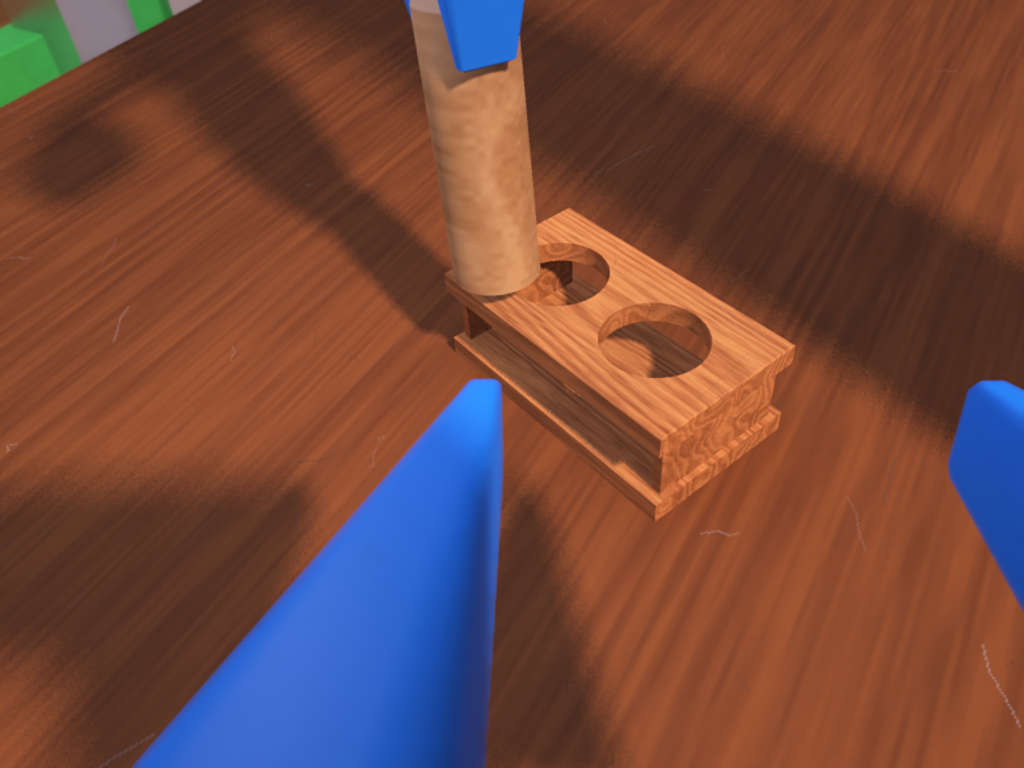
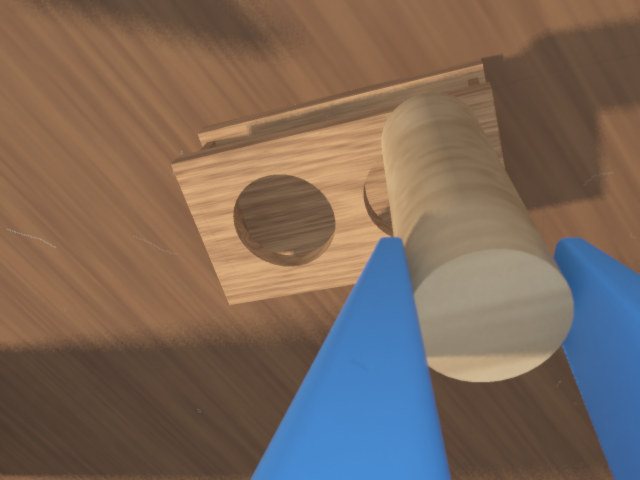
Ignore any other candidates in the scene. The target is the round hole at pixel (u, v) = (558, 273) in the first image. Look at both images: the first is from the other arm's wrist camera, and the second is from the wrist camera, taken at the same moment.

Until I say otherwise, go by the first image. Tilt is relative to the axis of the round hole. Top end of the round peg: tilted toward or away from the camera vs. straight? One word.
away
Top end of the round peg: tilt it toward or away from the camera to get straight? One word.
toward
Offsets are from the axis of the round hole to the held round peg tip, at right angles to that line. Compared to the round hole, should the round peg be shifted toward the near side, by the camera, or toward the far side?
Toward the far side, 5.1 mm.
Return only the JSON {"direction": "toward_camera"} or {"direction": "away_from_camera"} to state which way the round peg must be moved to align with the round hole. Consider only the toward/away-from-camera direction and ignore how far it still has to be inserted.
{"direction": "away_from_camera"}
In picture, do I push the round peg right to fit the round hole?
Yes
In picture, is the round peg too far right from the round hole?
No
